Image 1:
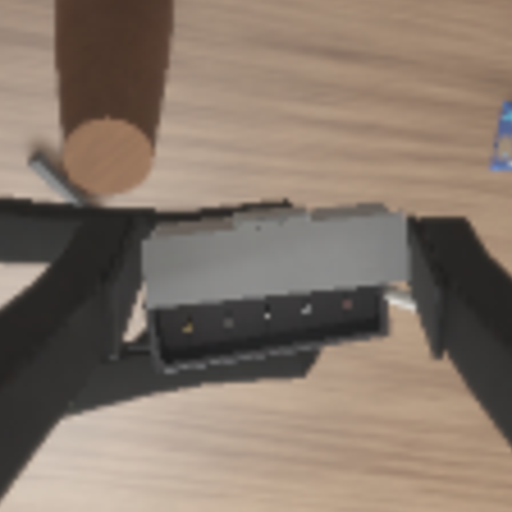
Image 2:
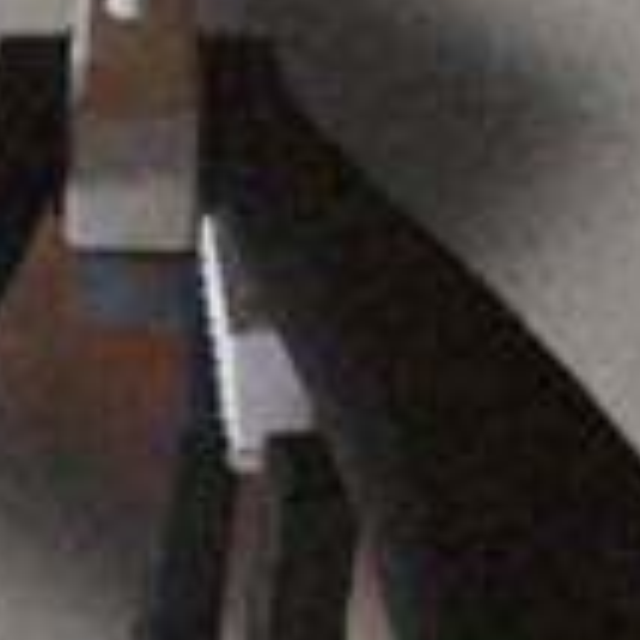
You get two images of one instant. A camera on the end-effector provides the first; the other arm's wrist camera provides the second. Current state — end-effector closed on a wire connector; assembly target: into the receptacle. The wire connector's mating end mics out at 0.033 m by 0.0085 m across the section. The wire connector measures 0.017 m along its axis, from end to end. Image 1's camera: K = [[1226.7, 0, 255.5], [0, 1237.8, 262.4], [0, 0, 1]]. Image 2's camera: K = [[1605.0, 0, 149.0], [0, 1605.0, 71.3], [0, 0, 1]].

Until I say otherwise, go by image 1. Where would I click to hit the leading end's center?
(272, 242)

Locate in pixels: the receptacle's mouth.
(267, 319)

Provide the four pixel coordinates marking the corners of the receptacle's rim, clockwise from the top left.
(150, 307), (375, 272), (383, 330), (161, 365)

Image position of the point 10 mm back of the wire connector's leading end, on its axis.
(274, 252)

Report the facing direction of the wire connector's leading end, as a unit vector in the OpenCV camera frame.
[-0.01, -0.15, 0.99]

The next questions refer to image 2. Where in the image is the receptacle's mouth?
(132, 215)

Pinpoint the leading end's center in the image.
(249, 230)

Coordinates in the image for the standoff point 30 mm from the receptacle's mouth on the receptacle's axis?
(129, 437)

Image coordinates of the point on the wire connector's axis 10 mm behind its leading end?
(254, 304)

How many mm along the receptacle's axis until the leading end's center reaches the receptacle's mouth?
3.6 mm

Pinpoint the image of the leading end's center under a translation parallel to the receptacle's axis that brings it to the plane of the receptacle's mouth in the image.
(251, 201)

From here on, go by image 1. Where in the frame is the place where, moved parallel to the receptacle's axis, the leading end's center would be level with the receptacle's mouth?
(272, 236)

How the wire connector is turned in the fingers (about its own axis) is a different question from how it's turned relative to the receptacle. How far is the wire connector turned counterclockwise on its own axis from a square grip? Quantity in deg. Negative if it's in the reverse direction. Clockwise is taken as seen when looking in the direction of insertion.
5.6

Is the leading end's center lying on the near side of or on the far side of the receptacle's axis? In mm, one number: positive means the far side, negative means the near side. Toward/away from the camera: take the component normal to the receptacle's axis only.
-12.5

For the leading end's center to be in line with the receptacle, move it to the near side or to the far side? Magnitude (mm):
far side, 12.5 mm

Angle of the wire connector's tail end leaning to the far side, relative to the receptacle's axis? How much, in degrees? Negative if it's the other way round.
-6.0

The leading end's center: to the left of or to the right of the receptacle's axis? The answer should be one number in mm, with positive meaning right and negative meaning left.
0.9

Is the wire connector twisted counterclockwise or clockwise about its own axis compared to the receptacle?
clockwise

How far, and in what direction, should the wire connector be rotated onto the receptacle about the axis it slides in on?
3.5 degrees counterclockwise
